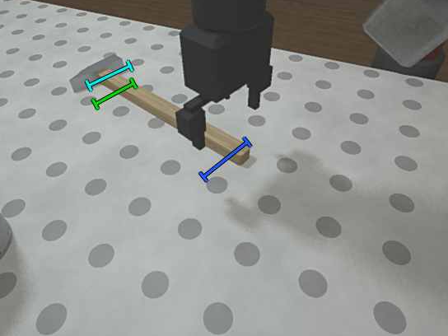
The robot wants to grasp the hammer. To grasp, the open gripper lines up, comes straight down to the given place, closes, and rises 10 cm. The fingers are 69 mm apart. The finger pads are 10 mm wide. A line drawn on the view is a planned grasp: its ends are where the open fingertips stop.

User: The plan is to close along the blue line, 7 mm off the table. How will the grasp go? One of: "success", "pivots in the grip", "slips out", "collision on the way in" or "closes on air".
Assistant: pivots in the grip
